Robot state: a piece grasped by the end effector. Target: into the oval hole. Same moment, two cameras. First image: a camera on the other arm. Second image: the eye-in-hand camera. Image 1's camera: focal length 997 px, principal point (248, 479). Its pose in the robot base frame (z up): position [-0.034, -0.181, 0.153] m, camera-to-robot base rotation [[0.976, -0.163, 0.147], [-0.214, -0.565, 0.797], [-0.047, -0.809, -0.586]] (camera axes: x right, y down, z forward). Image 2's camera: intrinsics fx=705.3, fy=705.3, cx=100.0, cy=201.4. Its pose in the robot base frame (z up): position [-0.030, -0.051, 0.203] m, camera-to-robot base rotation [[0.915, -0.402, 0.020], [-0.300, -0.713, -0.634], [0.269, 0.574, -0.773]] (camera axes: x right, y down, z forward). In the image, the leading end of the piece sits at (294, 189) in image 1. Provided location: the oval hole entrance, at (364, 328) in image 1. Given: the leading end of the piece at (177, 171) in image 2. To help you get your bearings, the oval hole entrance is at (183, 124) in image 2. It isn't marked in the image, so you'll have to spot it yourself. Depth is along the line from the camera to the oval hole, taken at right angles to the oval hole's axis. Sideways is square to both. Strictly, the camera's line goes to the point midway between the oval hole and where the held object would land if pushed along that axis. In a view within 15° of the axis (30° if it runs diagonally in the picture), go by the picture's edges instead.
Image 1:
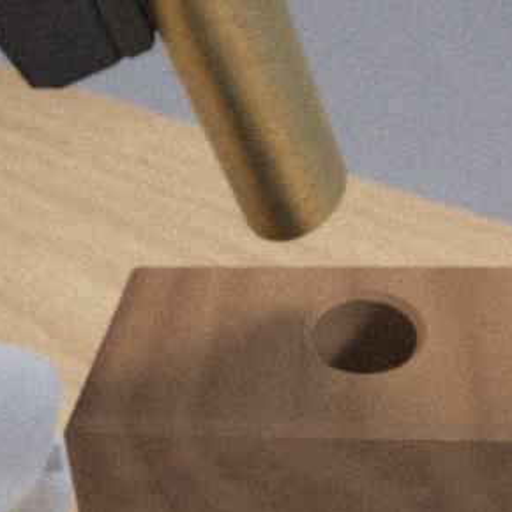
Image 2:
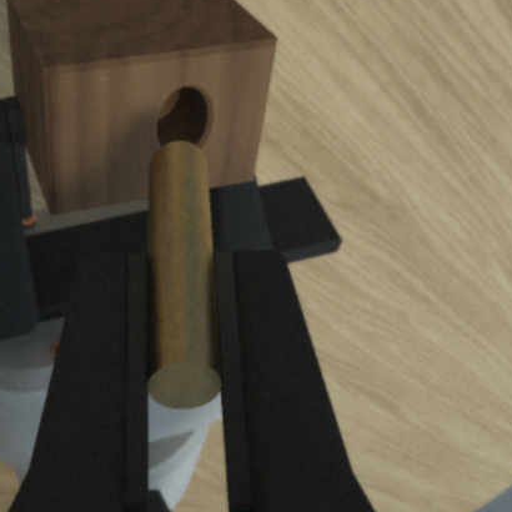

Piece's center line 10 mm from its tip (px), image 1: (243, 66)
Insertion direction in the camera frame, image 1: [0.04, 0.79, 0.61]
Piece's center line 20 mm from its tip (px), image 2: (181, 295)
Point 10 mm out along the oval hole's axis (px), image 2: (209, 161)
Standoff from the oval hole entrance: 11 mm
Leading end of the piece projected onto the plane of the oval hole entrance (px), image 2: (150, 129)
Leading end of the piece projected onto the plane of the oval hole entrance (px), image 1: (296, 327)
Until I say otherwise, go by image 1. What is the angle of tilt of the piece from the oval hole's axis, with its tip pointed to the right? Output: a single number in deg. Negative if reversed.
+18
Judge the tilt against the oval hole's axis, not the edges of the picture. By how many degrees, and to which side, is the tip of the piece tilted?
18° to the right
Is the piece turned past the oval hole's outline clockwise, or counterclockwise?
counterclockwise
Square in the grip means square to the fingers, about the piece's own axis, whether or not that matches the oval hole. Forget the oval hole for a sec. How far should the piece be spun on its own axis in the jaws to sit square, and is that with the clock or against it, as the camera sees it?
5 degrees against the clock
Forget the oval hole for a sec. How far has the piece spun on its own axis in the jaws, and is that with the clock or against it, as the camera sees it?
5 degrees with the clock
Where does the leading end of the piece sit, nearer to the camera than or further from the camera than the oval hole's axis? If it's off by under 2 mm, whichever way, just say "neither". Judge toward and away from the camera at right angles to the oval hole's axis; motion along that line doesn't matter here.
neither
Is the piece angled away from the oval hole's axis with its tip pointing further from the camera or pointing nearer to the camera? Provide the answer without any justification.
Further
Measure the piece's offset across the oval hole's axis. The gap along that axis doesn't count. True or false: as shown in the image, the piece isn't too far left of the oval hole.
False
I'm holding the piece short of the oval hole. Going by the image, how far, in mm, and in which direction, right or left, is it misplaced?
5 mm, left
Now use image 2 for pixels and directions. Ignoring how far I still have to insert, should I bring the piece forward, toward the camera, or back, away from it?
I should bring it back.
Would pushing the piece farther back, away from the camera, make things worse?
No
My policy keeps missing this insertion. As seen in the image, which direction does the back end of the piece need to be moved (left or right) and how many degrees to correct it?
Right, 22 degrees
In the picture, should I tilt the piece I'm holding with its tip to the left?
Yes
